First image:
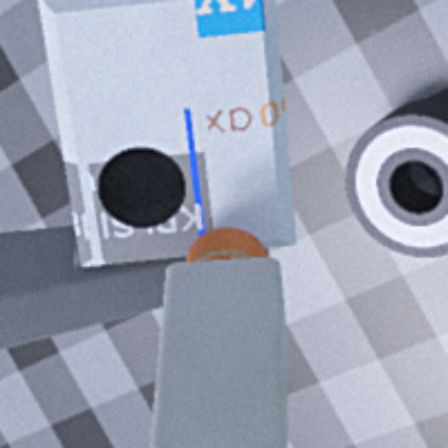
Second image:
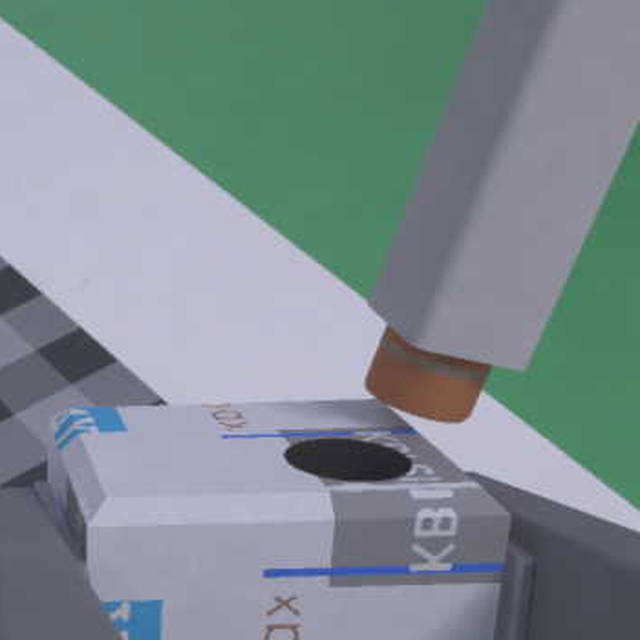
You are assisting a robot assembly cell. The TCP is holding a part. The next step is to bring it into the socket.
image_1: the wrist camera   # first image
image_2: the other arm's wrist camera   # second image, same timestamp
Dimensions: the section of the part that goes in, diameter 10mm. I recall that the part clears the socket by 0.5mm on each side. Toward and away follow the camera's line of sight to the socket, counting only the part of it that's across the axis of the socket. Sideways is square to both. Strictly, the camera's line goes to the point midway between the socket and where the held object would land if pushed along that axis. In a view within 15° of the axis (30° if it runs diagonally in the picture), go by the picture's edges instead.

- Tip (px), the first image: (228, 257)
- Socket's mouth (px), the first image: (141, 188)
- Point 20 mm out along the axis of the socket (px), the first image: (134, 260)
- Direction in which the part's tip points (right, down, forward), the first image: [0.04, -0.61, 0.79]
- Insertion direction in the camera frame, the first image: [0.00, -0.39, 0.92]
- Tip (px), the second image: (414, 401)
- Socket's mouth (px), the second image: (347, 459)
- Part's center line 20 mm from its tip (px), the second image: (500, 200)
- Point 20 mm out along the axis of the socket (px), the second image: (368, 238)
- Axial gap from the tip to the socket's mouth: 2.0 mm
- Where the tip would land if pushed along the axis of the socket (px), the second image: (412, 420)
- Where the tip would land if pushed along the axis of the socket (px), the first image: (227, 250)
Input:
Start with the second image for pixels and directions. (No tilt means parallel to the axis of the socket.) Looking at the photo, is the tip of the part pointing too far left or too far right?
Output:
It's pointing too far left.
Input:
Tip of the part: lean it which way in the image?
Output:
Right
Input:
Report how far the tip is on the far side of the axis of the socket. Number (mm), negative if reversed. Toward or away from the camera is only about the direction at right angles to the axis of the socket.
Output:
+12.4
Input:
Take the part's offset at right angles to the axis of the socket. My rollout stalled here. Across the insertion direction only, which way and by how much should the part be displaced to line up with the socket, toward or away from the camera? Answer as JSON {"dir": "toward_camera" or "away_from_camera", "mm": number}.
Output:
{"dir": "toward_camera", "mm": 12.4}
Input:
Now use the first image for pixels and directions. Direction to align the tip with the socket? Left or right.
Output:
Left
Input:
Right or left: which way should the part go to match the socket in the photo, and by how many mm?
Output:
Left, 10.7 mm
